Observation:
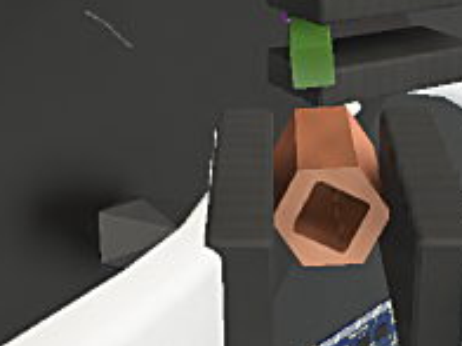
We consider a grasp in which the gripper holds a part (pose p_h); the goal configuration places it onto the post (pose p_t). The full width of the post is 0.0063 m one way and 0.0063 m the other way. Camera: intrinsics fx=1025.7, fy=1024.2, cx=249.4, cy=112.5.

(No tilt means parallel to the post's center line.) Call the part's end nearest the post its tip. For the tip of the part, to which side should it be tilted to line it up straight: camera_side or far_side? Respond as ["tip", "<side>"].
["tip", "camera_side"]
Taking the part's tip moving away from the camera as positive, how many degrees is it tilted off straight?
5°
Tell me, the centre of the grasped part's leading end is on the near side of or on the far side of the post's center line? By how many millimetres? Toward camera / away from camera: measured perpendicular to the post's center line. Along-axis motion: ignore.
Far side, 4 mm
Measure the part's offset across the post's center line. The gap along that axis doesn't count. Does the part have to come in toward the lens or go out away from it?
in
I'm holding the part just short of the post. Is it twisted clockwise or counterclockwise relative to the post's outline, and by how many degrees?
Clockwise, 32 degrees.
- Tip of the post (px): (312, 67)
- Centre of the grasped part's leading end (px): (322, 148)
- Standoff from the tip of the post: 22 mm
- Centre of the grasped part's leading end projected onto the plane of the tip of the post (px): (315, 90)
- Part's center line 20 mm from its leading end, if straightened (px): (330, 218)
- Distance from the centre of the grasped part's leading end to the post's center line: 4 mm
